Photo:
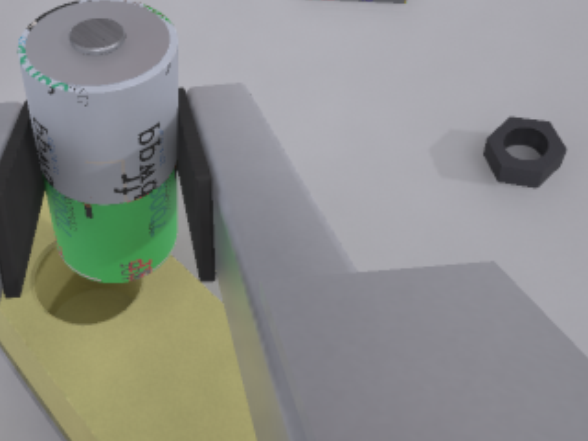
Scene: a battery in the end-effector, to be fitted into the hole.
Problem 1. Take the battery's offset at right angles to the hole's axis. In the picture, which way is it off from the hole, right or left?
right
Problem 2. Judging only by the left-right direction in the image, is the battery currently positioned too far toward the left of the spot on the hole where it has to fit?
No
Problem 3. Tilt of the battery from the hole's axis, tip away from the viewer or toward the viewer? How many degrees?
away, 1°
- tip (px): (116, 233)
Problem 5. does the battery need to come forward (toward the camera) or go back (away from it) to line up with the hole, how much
back, 6.3 mm
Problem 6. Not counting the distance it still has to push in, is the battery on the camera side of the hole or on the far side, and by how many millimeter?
On the camera side, 6.3 mm.
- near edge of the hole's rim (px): (94, 321)
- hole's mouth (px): (88, 274)
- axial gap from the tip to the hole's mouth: 21.5 mm
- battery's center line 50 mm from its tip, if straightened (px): (93, 37)
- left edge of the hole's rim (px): (33, 283)
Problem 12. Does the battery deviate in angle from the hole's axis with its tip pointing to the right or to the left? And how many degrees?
left, 1°
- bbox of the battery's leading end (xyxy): [56, 188, 176, 284]
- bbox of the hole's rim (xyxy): [34, 232, 142, 322]
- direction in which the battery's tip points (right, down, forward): [0.04, 0.71, 0.71]
